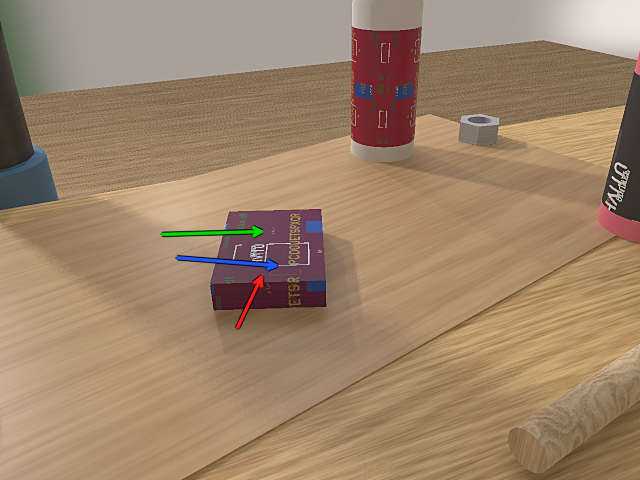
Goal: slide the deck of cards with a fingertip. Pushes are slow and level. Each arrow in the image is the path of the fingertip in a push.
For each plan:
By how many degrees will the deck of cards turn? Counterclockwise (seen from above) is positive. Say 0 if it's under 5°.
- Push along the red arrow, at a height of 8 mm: 0
